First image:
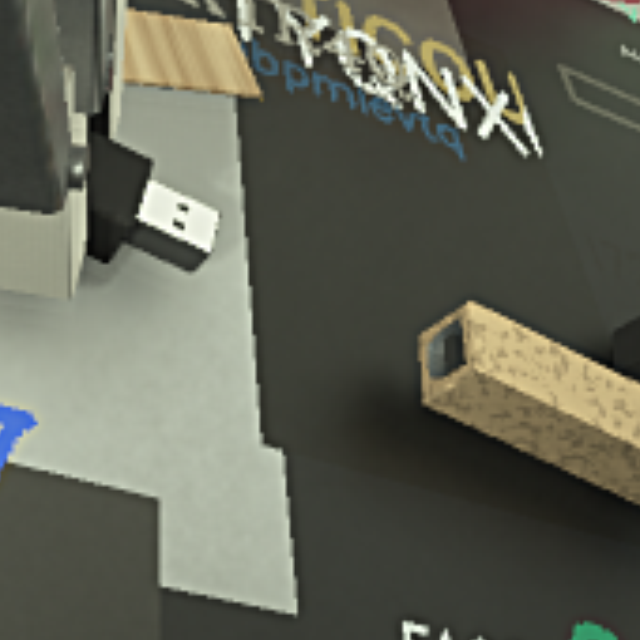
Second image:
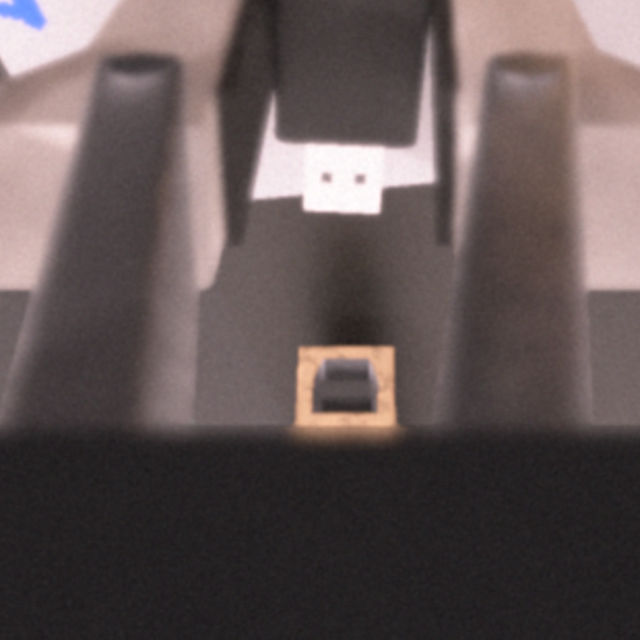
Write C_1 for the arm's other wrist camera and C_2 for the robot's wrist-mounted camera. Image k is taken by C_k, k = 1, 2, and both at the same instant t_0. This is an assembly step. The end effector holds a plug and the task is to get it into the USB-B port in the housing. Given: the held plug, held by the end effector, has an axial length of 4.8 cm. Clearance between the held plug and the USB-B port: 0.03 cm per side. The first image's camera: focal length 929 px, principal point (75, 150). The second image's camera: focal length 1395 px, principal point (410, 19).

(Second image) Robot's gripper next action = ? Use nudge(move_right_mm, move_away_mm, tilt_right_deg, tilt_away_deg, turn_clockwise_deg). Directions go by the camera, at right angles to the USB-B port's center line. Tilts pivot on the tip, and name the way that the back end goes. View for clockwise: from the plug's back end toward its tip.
nudge(-1.2, -2.9, -4, -5, 0)
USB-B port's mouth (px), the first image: (445, 351)
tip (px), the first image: (205, 246)
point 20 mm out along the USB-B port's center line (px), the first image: (334, 298)
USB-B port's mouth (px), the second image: (345, 385)
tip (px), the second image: (342, 186)
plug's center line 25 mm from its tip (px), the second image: (352, 20)
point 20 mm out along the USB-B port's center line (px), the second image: (339, 306)
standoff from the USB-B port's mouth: 0.0403 m
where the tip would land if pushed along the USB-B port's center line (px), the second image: (353, 364)
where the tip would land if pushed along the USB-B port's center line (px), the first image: (431, 354)
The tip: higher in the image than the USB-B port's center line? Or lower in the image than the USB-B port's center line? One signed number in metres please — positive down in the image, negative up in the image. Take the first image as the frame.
0.0014
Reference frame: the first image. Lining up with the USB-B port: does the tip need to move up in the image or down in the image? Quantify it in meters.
up, 0.0014 m
